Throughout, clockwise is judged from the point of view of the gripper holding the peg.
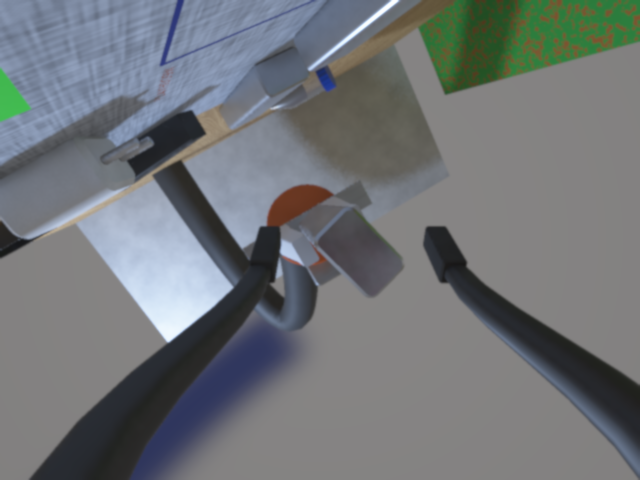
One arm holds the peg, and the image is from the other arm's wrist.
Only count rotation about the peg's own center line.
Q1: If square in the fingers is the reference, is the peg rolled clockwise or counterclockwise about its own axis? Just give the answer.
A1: Clockwise
